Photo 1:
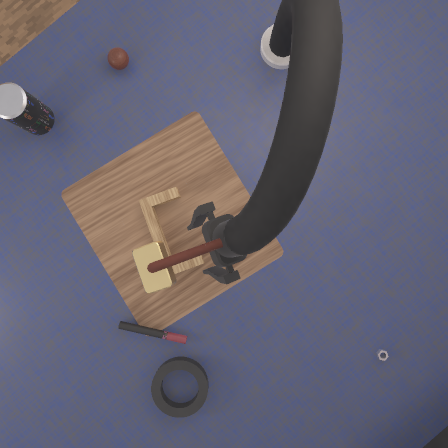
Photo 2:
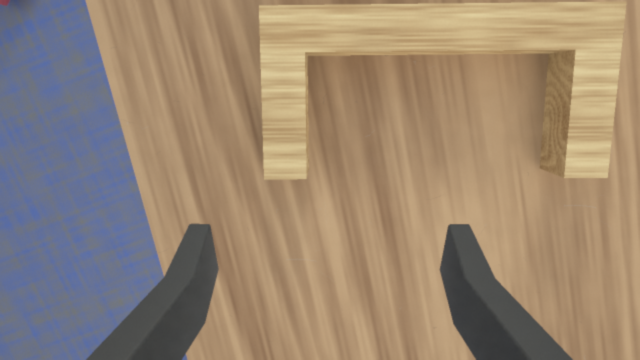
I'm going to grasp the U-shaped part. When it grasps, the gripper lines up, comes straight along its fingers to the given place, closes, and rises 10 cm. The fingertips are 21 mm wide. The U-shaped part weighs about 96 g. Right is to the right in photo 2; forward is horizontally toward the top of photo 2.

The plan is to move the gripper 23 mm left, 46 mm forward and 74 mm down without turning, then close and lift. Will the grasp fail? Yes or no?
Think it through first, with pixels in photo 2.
Open fingertips: [199, 101] and [362, 100]
Their height above the table: 29 mm
Way in: clear.
The fingers overlap it by 3 mm from their tips.
Width at the pads: 19 mm
Once gripped, the pads press on it head-on.
Weight: about 96 g
Center of mass: [432, 66]
The pads can hold that.
Answer: No

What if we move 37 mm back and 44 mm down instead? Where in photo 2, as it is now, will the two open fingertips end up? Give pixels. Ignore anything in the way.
[241, 296] and [416, 296]

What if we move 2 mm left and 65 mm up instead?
[128, 354] and [507, 356]

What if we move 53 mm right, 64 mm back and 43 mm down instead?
[360, 354] and [533, 355]

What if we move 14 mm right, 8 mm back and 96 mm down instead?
[283, 203] and [427, 203]

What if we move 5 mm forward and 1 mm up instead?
[213, 234] and [445, 235]

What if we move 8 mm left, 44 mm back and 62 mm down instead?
[231, 292] and [391, 293]
